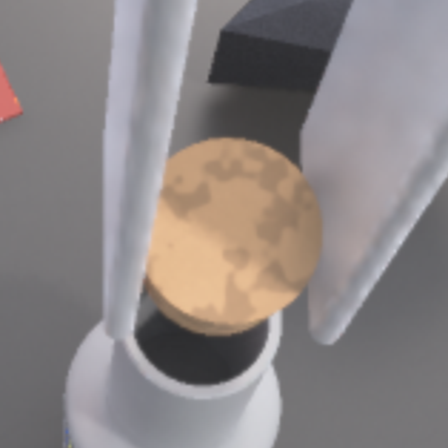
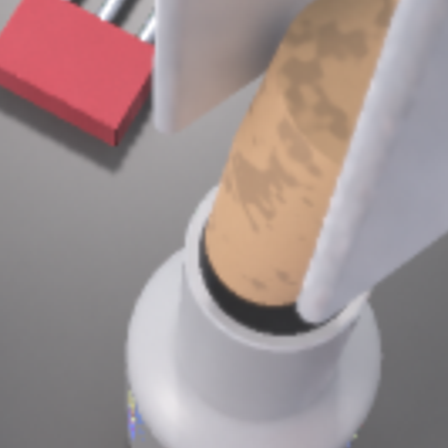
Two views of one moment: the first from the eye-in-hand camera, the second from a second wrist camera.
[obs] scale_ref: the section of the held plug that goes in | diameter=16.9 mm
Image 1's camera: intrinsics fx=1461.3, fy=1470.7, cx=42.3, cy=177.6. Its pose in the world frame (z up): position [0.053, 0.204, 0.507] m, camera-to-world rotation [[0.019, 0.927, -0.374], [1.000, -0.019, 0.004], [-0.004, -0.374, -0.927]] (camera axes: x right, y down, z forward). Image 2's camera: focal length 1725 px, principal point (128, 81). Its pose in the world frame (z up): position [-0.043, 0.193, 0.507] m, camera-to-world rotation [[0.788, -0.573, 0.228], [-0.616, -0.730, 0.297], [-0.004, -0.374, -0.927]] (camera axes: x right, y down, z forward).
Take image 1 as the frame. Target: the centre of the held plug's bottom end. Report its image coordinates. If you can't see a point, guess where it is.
(207, 277)
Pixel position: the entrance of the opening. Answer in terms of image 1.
(200, 317)
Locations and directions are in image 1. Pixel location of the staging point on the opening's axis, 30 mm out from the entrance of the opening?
(227, 237)
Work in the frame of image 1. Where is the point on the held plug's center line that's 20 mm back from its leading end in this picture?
(217, 254)
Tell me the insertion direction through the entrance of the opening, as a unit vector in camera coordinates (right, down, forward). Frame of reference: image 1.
[0.00, 0.37, 0.93]
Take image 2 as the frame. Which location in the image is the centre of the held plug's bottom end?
(268, 243)
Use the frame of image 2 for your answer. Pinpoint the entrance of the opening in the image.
(280, 254)
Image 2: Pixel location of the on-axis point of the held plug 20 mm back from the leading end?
(323, 165)
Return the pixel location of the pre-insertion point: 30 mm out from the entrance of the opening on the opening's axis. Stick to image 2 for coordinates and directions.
(306, 160)
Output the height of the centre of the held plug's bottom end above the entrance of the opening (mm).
8.9 mm
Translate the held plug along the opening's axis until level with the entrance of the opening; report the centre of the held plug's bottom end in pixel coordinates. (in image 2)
(262, 267)
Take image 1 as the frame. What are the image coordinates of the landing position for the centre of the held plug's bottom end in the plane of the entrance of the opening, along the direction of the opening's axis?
(200, 299)
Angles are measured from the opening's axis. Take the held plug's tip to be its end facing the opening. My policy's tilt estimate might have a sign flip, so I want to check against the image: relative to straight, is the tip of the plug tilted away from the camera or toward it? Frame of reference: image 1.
The tip is tilted away from the camera.
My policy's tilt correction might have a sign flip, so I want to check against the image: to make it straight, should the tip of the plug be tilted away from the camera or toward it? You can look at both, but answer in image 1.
The tip should be tilted toward the camera.
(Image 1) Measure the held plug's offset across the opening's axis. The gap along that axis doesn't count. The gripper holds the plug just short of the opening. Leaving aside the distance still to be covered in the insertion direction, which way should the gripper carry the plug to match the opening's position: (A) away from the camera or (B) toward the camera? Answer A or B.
B
